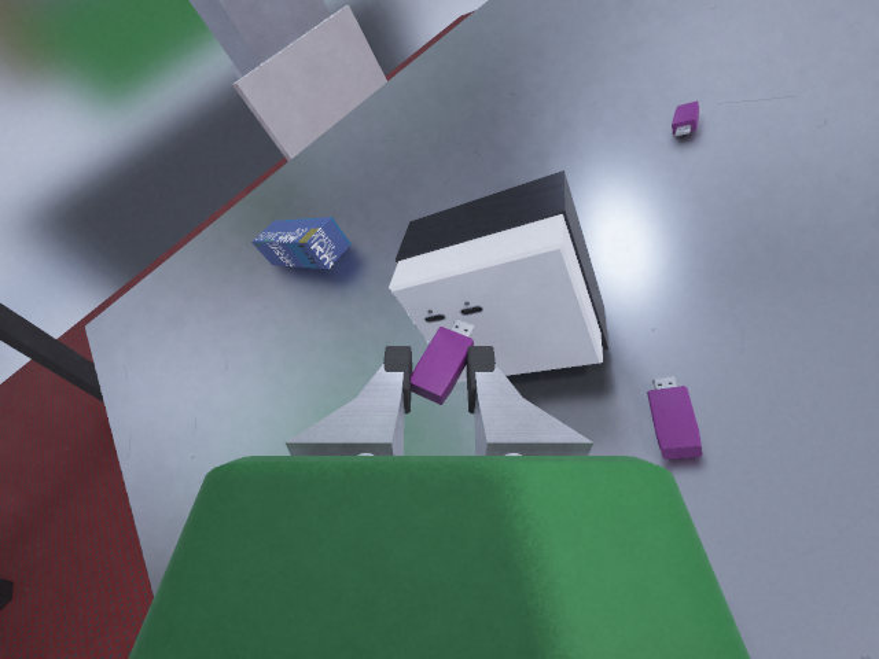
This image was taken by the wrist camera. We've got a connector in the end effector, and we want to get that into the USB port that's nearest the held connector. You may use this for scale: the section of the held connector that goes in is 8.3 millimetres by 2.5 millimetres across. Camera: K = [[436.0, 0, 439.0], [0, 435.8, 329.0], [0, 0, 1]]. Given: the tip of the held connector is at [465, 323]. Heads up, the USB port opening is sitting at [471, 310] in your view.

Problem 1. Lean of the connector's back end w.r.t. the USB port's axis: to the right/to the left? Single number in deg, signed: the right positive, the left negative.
-16.2
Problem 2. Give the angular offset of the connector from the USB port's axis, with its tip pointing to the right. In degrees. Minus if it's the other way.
16.2
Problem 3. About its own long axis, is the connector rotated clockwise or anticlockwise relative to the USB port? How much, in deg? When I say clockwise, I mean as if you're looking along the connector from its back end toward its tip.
Clockwise, 25.8 deg
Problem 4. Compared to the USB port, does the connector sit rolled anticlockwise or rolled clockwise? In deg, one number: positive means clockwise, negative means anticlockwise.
25.8
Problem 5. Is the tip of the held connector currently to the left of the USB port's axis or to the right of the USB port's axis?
Left
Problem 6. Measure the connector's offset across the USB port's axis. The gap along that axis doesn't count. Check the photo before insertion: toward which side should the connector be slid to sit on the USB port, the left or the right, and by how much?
The right, 1 mm
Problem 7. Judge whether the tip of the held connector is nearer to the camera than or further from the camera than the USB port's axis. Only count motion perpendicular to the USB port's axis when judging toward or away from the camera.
Nearer
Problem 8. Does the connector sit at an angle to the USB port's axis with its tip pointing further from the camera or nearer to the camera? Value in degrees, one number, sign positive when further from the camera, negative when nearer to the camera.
-10.2
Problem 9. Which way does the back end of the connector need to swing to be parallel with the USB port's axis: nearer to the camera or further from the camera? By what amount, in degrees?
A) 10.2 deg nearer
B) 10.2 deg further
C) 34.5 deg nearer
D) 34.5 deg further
A
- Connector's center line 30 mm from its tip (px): [427, 390]
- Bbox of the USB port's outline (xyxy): [461, 306, 482, 314]
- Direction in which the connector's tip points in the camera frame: [0.45, -0.76, 0.47]
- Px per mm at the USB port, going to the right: 2.6
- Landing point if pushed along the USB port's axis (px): [468, 305]
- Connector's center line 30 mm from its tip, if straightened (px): [452, 391]
